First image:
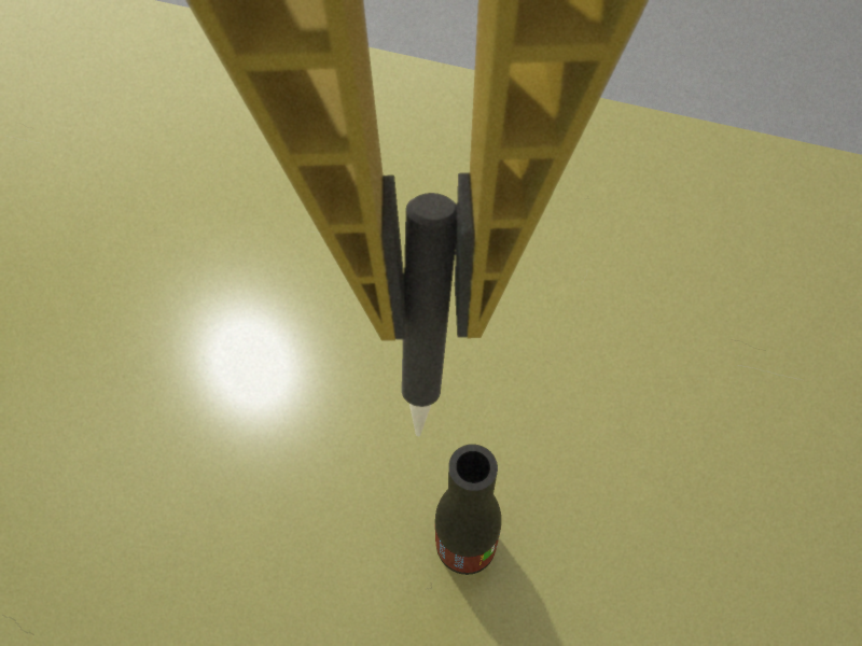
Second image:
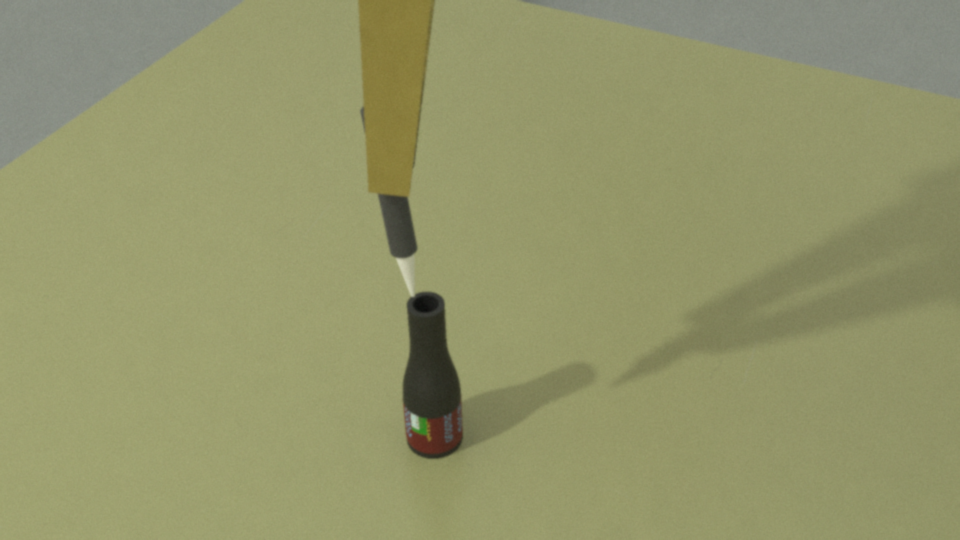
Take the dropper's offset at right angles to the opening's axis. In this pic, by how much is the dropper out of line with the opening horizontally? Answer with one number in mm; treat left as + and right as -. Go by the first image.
+17 mm
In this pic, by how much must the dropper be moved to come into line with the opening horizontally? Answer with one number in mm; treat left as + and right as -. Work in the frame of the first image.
-17 mm
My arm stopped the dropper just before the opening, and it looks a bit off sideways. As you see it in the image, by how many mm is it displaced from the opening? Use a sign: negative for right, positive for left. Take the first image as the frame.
+17 mm
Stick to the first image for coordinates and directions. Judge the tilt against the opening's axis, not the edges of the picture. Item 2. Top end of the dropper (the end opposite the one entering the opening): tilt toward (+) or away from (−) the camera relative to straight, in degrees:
-6.5°
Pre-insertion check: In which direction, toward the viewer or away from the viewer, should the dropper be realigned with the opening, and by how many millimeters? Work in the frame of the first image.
Toward the viewer, 2 mm
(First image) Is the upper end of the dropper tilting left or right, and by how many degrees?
Right, 3.8 degrees
